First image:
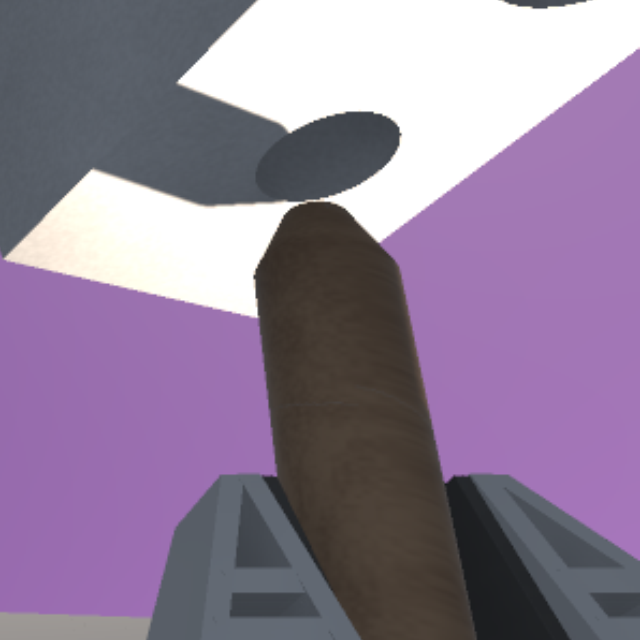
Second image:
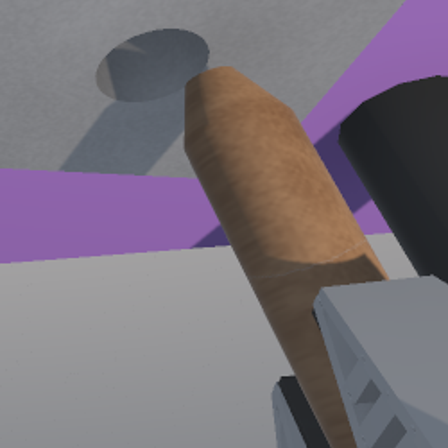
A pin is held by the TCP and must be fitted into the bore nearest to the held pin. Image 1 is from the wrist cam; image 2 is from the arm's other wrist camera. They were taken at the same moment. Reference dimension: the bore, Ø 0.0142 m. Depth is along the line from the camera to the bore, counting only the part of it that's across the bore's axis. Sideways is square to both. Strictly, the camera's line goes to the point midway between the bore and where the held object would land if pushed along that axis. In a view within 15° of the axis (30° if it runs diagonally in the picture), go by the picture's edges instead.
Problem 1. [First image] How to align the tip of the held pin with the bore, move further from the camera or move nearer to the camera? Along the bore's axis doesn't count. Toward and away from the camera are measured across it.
Nearer
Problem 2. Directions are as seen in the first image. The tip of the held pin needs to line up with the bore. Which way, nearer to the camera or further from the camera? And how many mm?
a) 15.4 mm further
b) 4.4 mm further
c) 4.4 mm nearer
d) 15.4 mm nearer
c
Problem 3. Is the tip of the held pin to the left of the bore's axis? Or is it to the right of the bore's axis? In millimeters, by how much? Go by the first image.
Left, 4.0 mm
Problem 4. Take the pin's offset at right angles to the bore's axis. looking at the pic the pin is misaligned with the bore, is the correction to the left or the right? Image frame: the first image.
to the right
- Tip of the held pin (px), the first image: (315, 217)
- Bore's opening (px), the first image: (326, 158)
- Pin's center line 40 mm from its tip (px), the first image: (372, 573)
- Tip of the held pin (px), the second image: (209, 78)
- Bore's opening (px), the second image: (151, 66)
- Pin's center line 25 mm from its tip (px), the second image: (308, 264)
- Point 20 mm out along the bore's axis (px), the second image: (209, 190)
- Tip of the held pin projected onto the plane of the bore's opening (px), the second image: (199, 59)
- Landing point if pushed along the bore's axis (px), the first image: (301, 195)
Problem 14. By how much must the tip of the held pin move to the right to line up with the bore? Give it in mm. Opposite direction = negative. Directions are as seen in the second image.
-5.6
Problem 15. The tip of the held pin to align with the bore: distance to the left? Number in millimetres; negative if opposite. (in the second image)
5.6
